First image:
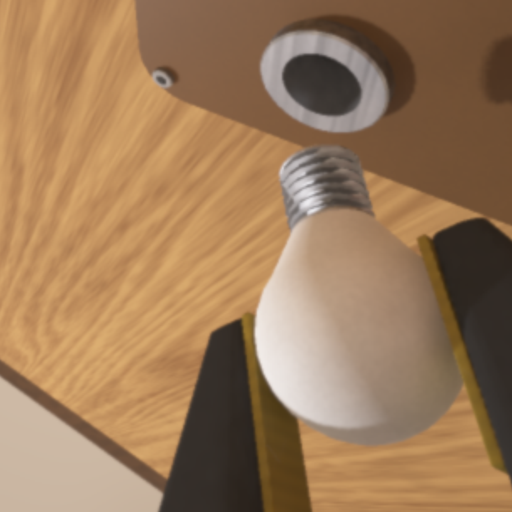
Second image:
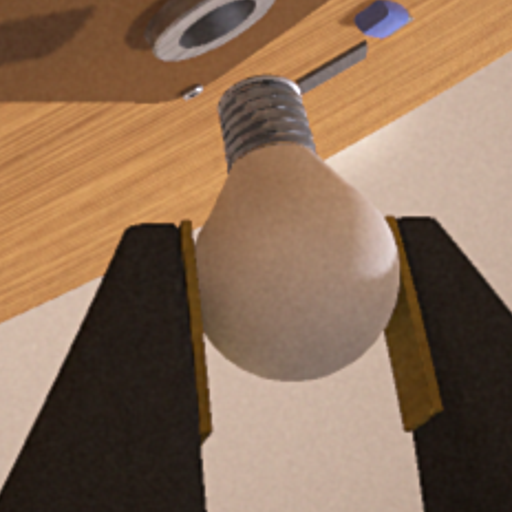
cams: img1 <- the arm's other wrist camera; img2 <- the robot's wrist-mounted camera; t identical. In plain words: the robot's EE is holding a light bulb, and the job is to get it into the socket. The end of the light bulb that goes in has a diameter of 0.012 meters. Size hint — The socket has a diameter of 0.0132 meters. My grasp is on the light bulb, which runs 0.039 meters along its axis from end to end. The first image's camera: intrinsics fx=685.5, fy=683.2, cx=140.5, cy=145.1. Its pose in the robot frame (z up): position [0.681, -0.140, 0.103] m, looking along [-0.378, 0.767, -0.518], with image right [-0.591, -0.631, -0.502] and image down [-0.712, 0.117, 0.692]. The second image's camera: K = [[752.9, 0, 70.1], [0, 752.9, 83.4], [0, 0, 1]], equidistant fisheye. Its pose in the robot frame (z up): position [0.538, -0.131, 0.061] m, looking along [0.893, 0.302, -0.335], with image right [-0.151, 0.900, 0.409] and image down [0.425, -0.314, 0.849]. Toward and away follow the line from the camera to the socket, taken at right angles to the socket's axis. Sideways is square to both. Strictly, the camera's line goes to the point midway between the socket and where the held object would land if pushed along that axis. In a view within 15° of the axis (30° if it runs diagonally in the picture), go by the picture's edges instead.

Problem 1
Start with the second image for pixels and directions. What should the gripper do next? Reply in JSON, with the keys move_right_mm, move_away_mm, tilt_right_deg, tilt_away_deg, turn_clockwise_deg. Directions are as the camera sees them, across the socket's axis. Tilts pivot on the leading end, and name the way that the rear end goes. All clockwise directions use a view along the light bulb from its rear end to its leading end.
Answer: {"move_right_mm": 0.3, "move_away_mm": 5.7, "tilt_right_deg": 13, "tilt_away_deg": 28, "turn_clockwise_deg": 0}
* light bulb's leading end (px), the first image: x=318, y=168
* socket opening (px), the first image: x=320, y=85
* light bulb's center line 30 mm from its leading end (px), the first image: x=363, y=360
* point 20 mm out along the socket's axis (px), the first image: x=270, y=174
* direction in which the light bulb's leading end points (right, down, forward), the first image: [-0.01, -0.74, 0.67]
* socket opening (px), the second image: x=218, y=23
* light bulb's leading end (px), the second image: x=259, y=101
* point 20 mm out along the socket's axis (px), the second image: x=282, y=140
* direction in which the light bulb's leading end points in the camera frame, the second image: [-0.01, -0.74, 0.67]
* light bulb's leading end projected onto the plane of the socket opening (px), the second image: x=210, y=13
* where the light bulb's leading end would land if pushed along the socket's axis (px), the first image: x=352, y=104

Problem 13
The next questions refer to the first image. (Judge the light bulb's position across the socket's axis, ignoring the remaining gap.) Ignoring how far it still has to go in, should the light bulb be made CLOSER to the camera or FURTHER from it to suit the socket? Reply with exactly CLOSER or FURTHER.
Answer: CLOSER

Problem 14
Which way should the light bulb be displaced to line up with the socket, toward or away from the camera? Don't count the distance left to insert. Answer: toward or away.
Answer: toward

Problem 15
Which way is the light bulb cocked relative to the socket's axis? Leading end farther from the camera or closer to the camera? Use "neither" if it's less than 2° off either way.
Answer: farther

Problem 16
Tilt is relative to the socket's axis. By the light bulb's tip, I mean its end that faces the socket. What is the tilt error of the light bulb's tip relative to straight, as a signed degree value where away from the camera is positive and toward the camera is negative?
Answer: +10°

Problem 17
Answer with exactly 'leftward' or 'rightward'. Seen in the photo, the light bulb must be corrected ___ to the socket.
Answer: leftward

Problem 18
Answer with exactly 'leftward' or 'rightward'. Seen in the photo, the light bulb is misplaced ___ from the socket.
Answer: rightward
